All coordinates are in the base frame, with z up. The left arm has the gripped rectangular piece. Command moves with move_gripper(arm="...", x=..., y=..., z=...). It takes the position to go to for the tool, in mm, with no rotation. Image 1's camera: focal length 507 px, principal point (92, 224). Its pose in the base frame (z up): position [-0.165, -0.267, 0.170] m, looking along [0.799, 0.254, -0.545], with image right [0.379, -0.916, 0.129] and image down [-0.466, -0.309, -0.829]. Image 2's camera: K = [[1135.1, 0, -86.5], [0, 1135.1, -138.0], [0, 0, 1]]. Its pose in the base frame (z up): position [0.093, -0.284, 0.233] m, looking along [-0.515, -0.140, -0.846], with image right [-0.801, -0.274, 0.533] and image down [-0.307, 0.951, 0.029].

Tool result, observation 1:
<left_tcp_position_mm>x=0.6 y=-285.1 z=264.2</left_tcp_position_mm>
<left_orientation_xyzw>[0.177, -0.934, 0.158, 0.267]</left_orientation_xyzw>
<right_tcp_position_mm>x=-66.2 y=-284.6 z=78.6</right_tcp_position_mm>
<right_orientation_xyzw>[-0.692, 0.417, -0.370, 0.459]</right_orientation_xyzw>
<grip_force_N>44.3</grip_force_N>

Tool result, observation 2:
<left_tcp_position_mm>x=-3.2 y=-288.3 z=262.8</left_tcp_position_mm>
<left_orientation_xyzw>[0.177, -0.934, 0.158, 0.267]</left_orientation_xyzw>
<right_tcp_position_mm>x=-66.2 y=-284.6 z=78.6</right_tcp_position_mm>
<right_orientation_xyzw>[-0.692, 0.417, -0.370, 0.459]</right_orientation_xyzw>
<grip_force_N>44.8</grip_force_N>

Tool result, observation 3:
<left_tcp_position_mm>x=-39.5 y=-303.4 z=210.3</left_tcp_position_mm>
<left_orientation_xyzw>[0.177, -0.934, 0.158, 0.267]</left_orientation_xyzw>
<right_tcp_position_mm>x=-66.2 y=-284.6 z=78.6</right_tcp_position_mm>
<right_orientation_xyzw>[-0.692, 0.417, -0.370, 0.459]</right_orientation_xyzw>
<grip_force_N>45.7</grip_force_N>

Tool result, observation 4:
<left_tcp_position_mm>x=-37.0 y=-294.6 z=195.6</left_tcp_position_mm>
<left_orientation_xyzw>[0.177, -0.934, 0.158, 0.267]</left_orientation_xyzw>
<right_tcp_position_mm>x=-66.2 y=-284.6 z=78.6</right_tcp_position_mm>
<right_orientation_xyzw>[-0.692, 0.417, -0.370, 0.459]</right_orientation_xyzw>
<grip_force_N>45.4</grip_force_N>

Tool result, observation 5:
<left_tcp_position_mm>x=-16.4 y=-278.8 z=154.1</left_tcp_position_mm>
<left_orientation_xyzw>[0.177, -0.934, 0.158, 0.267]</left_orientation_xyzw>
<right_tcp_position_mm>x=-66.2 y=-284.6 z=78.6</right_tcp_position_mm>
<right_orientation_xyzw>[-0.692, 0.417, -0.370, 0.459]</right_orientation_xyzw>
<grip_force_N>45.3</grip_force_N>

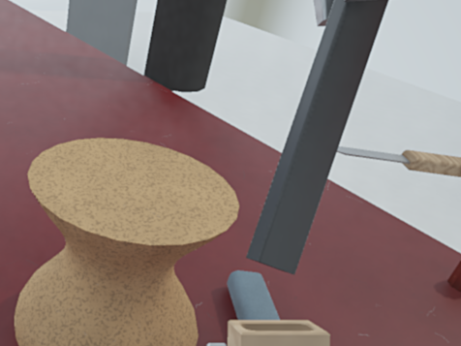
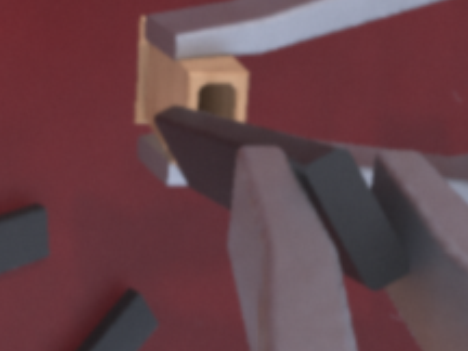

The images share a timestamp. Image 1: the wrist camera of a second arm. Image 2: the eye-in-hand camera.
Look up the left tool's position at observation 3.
x=-39.5 y=-303.4 z=210.3
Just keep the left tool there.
move_gripper(arm="left", x=-16.4, y=-278.8, z=154.1)
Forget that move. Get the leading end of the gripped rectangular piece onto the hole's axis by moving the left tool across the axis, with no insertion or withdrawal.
move_gripper(arm="left", x=-24.9, y=-280.0, z=158.5)
